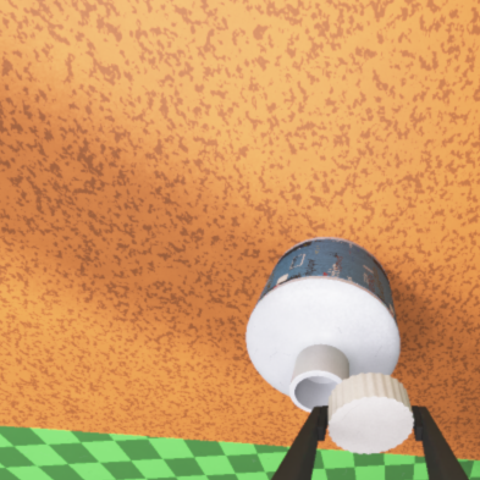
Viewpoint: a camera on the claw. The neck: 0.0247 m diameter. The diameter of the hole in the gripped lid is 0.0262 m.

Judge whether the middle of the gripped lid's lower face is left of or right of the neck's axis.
Right
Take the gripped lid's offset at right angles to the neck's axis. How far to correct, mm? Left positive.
20.3 mm
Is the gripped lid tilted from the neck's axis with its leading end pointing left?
Yes
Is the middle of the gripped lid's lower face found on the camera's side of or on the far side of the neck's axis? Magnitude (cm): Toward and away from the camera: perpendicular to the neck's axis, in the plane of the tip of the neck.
Camera's side, 0.30 cm
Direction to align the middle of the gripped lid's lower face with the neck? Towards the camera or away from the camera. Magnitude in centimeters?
Away, 0.30 cm
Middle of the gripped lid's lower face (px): (368, 403)
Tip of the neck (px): (318, 394)
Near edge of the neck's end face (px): (318, 372)
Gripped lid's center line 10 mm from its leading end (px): (370, 422)
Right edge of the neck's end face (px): (347, 395)
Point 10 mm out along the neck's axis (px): (316, 411)
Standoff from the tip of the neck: 0.71 cm
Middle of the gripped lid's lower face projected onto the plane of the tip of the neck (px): (367, 390)
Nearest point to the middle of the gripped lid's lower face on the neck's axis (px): (317, 406)
